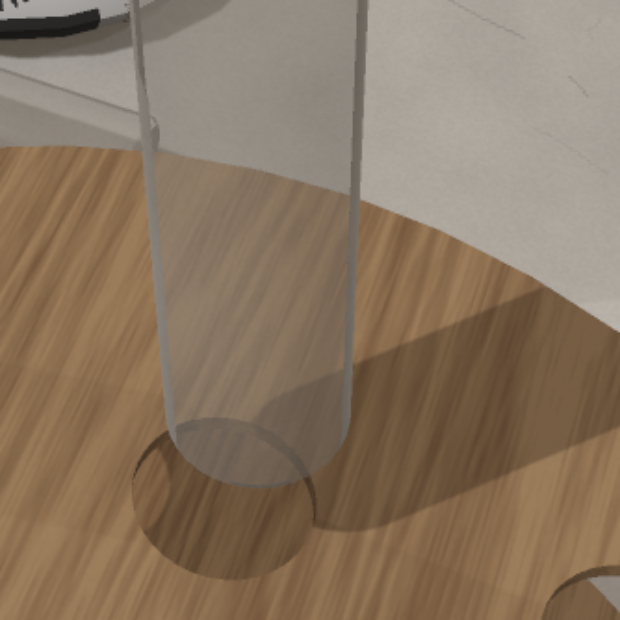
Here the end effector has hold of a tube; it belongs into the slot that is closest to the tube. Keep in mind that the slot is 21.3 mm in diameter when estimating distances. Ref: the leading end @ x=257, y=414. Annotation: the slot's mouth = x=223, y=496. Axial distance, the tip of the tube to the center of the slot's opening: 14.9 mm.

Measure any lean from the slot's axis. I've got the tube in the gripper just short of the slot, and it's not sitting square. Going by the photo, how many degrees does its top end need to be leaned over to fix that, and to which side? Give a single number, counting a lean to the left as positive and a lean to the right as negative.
-8°
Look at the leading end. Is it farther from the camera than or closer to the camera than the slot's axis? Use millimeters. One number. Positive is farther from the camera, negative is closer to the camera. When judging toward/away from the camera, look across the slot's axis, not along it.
2
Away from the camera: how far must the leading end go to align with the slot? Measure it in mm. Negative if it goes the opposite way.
-2
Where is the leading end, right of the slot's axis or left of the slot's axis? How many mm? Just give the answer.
Right, 2 mm
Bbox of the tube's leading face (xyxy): [174, 348, 340, 484]
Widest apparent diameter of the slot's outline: 187 px
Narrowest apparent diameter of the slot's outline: 159 px
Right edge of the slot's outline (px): x=315, y=518
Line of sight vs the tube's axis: 34°
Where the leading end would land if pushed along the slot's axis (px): x=241, y=483
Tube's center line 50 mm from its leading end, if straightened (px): x=328, y=109
